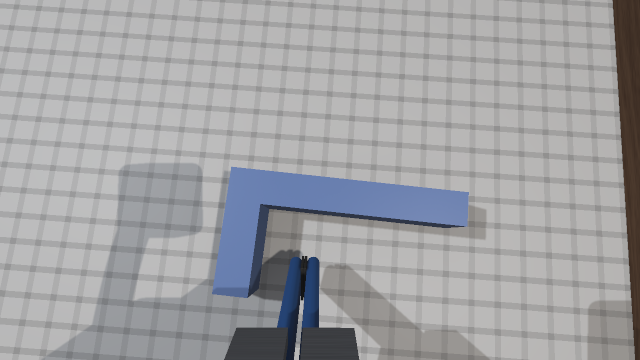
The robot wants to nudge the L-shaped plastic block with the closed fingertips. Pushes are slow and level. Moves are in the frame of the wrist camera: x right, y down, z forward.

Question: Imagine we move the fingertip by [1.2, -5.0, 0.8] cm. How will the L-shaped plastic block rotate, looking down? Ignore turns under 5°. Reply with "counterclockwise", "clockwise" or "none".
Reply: none

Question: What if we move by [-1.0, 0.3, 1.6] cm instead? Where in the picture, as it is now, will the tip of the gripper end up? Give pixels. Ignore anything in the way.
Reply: [287, 269]

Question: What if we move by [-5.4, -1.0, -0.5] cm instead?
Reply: [193, 252]

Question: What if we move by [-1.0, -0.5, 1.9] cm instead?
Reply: [287, 253]

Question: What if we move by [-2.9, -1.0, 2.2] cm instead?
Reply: [255, 243]
